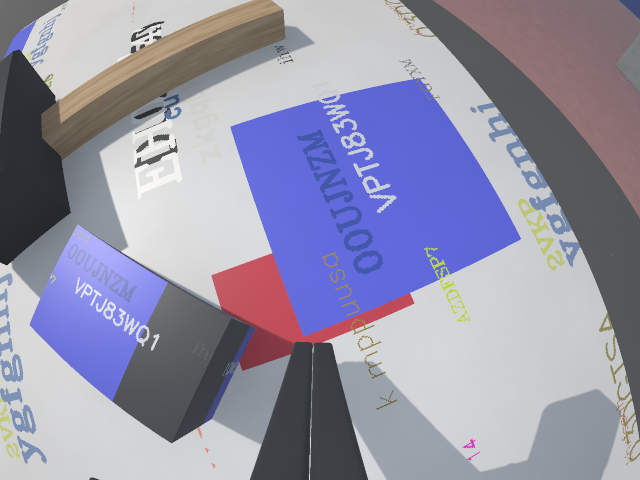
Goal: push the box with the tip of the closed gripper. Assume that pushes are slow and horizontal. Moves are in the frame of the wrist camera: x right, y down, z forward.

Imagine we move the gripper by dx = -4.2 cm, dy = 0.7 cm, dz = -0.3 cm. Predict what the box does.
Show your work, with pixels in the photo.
The push goes from (312, 354) to (186, 372).
In the photo, it goes mostly left.
The center of mass is at (140, 330). Projected to the push's height, it's at (144, 331).
The push's line passes below the center of mass.
Pushing left, below the center of mass, turns it clockwise.
Answer: It slides, and turns clockwise by about 10° (seen from above).

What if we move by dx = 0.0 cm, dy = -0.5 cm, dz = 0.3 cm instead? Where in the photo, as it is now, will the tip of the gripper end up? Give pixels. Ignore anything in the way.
(313, 337)

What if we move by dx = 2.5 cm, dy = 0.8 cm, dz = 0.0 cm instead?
(390, 374)

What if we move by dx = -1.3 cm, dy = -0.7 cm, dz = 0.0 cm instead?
(271, 334)

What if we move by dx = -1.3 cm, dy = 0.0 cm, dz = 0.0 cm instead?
(273, 353)

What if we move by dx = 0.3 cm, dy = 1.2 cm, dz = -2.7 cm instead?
(324, 431)

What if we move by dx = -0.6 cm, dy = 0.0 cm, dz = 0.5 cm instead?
(296, 349)
